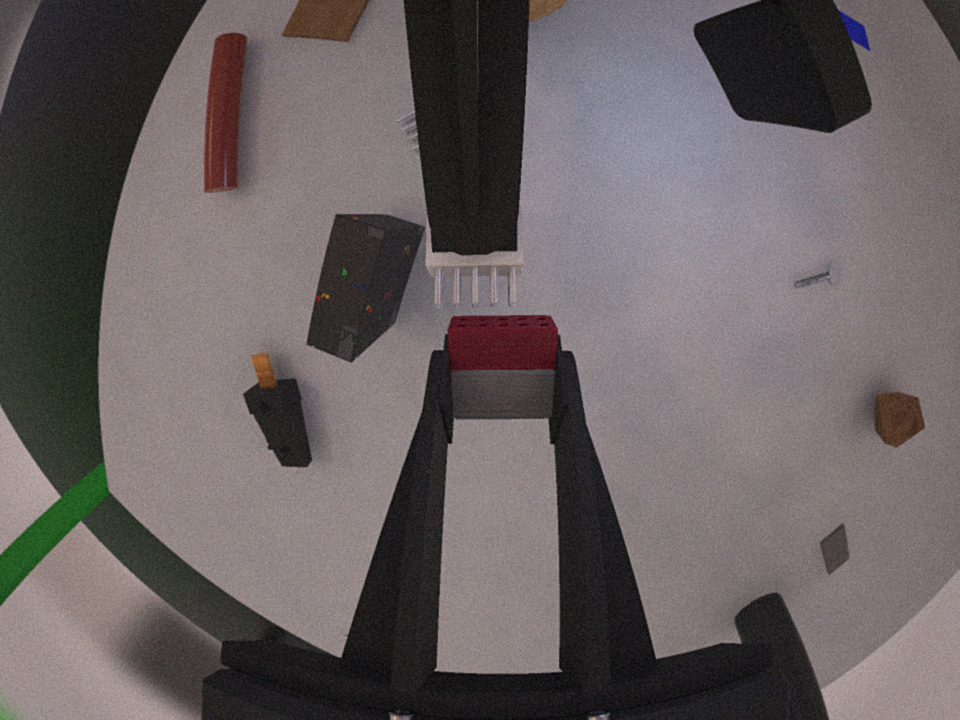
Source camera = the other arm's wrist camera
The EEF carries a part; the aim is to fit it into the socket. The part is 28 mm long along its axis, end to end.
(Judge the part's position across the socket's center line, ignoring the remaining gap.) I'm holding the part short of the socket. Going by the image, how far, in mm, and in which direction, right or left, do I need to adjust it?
7.0 mm, right
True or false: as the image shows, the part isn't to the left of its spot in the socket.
False
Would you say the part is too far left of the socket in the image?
Yes
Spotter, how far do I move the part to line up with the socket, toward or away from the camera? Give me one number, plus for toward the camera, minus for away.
+9.7 mm
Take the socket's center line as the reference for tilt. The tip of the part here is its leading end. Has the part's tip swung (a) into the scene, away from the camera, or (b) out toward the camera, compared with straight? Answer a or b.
b
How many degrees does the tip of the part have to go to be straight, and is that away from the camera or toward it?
26.4°, away from the camera
